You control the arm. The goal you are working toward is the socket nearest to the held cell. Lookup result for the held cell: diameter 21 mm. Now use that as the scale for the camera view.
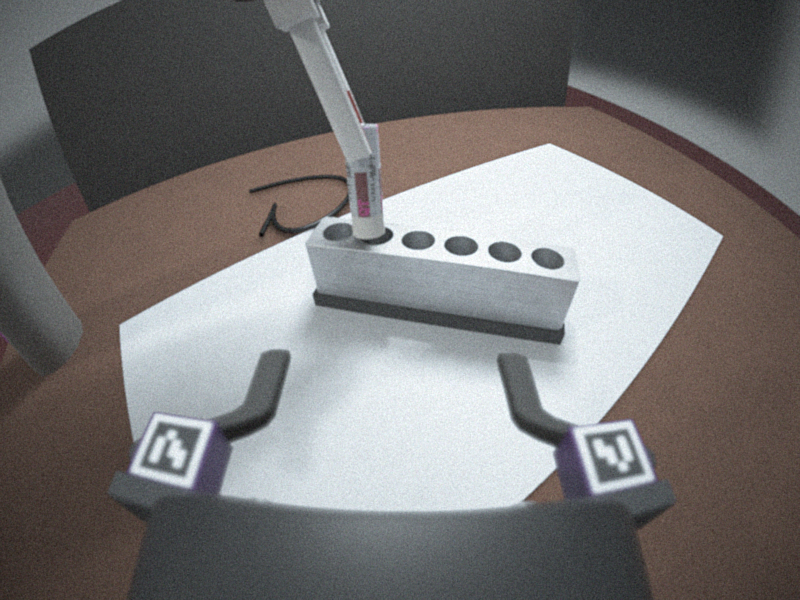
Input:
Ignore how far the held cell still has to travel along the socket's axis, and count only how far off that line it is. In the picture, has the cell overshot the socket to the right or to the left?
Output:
It has overshot to the left.
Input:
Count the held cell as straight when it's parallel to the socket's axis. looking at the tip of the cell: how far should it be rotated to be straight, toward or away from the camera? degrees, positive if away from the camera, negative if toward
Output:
+11°
